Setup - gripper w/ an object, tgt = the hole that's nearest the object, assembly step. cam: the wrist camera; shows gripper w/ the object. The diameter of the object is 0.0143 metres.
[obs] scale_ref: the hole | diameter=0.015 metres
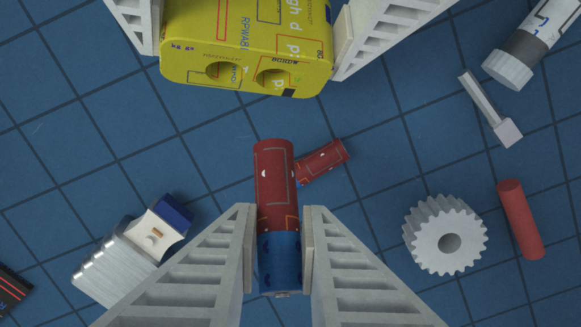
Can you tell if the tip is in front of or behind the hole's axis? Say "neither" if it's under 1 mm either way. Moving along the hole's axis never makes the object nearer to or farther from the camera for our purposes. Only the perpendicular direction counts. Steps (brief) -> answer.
Tip at [273, 146], hole at [275, 79]
Gap along the axis ≈ 30.2 mm
Pushed straight in, it lands at [273, 72]
Its miss has a component of 6.7 px toward the viewer
Scale that way ≈ 1.43 px/mm
Offset = 6.7 / 1.43 = 4.7 mm
Answer: In front

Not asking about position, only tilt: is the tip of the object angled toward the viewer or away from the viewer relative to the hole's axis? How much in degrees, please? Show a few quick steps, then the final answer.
If it were straight, the object would be seen about 67° from end-on
It's seen about 65° from end-on
Its rear end leans 67 - 65 = 2° toward the viewer, so its tip points away from the viewer
Answer: 2° away

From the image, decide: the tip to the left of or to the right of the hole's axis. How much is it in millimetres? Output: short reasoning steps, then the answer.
Tip at [273, 146], hole at [275, 79]
Gap along the axis ≈ 30.2 mm
Pushed straight in, it lands at [273, 72]
Its miss has a component of 1.5 px to the left
Scale that way ≈ 2.61 px/mm
Offset = 1.5 / 2.61 = 0.6 mm
Answer: 0.6 mm left

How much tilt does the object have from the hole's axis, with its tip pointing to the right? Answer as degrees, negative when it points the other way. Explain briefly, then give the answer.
Tip at [273, 146]
50 mm back along its center line: [282, 293]
If it were straight, that would be at [272, 293]
The difference has a component of 9.6 px to the right
At about 3.23 px/mm, that's 9.6 / 3.23 = 3.0 mm
Its rear end leans asin(3.0 / 50) = 3° that way, so its tip points to the left
Answer: -3
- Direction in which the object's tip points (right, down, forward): [-0.07, -0.92, 0.38]
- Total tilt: 4°
